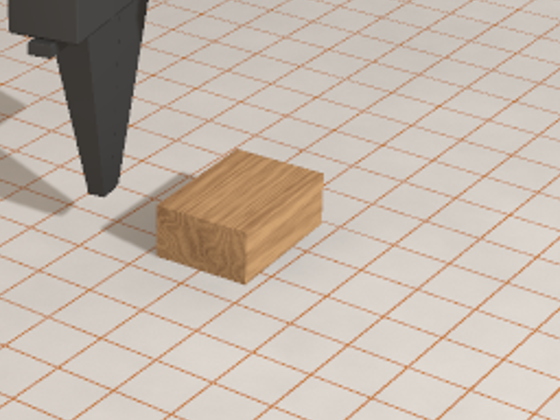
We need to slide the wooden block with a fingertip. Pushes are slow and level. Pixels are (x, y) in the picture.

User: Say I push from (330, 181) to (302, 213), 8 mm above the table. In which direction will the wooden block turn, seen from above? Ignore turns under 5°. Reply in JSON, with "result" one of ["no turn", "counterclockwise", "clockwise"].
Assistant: {"result": "clockwise"}
